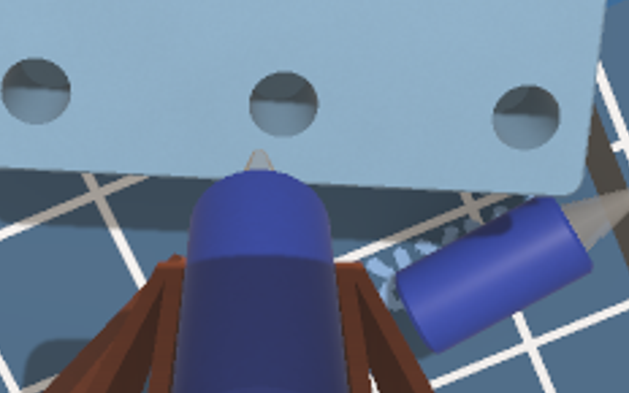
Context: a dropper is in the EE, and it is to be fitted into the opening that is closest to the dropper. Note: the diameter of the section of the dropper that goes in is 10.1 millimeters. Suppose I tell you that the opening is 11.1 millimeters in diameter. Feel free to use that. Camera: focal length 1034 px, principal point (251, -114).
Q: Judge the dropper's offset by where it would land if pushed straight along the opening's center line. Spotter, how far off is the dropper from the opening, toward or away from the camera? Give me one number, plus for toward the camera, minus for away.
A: +1.1 mm
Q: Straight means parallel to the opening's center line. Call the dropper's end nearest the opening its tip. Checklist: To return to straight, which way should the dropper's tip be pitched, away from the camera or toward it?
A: The tip should be pitched 7° away from the camera.
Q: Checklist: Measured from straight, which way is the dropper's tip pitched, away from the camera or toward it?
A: The tip is pitched 7° toward the camera.
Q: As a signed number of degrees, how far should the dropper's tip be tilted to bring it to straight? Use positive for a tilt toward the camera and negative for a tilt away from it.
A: -7°
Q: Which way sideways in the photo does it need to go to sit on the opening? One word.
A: right
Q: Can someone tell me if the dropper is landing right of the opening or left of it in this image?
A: It's landing left of it.
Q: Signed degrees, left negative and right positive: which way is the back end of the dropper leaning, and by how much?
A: -3°
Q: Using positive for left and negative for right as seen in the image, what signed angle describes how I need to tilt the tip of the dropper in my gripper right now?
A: 3°
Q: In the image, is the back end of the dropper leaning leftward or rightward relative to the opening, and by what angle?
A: Leftward, 3°
